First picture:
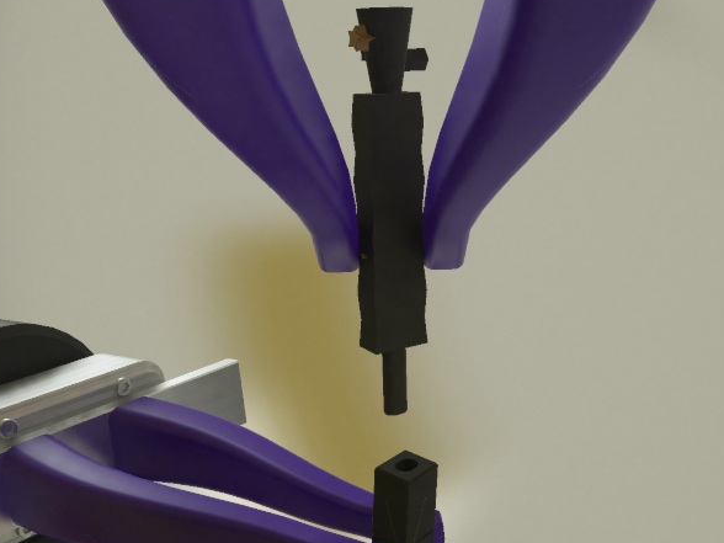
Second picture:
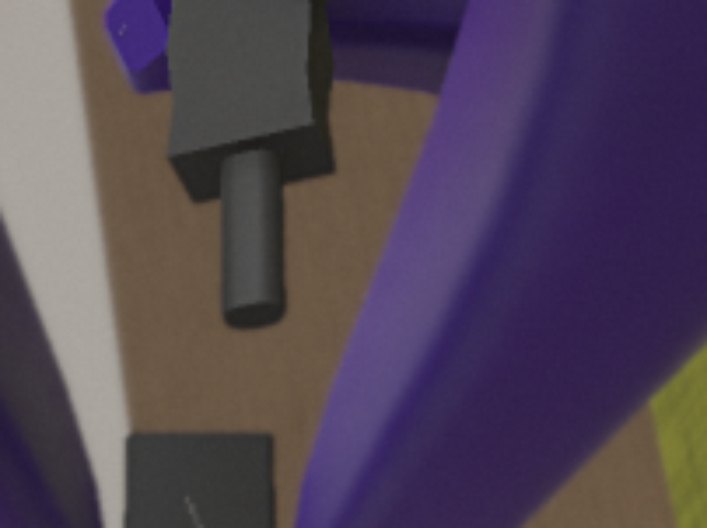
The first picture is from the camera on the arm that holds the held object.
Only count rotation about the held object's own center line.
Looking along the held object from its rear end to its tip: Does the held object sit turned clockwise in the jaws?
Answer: no

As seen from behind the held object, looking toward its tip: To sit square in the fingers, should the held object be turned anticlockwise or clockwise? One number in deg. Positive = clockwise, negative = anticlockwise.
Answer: 32

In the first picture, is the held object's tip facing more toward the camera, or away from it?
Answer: away
